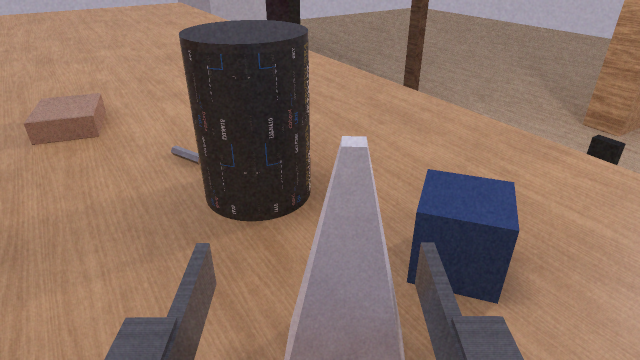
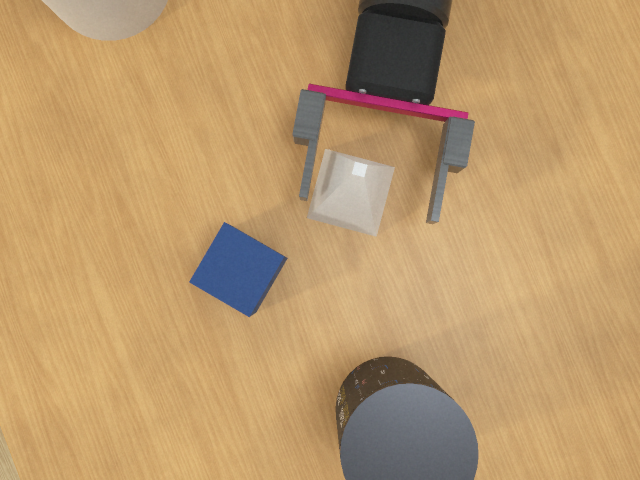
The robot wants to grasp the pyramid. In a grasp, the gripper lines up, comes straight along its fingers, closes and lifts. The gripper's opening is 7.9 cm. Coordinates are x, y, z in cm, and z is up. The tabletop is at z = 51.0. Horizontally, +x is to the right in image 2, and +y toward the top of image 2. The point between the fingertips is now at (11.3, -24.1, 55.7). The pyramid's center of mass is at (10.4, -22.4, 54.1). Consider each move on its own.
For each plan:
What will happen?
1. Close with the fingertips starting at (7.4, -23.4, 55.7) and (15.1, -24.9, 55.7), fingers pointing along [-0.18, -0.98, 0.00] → It's held firmly, and lifts cleanly.
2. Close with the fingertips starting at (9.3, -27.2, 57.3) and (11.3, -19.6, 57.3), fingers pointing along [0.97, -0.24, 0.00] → It's held firmly, and lifts cleanly.
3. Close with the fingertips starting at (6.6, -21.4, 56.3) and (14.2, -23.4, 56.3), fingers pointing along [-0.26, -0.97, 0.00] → It's held firmly, and lifts cleanly.
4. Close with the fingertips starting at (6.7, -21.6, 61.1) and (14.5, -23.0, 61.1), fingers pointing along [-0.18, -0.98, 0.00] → It's held firmly, and lifts cleanly.
